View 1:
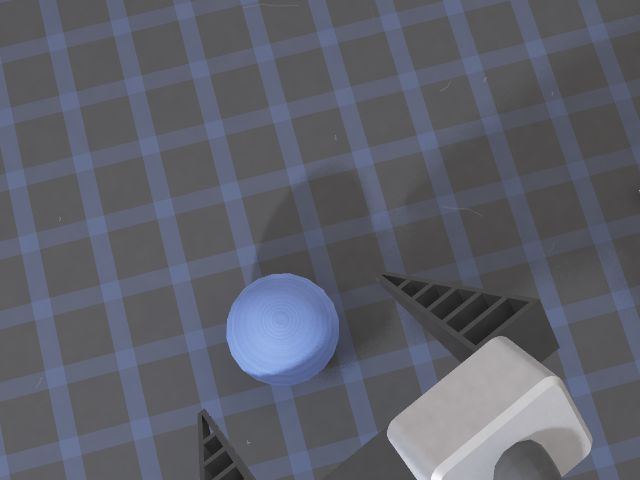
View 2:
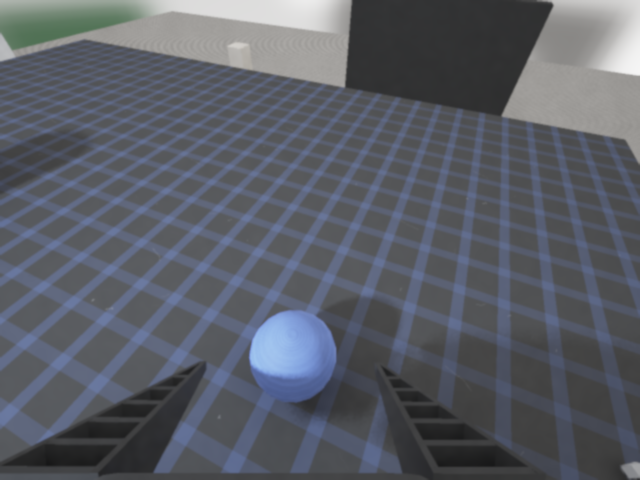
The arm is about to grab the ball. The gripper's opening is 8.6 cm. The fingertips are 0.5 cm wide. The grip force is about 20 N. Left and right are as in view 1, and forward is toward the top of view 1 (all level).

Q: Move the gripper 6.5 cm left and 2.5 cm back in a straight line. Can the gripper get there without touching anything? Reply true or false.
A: false
